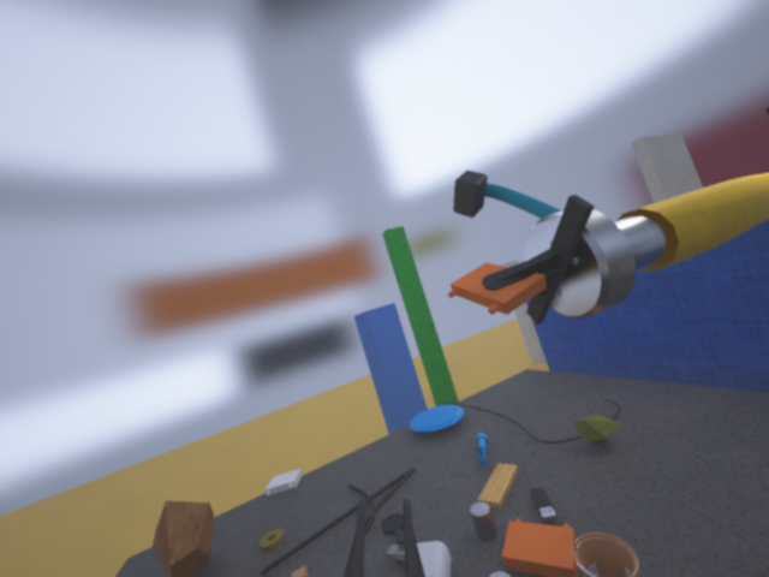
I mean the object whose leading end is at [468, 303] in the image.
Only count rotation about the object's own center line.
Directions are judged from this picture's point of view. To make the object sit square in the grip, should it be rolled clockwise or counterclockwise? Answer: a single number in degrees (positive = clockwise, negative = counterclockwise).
24
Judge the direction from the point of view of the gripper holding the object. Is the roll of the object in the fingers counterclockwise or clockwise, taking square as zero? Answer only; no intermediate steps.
clockwise
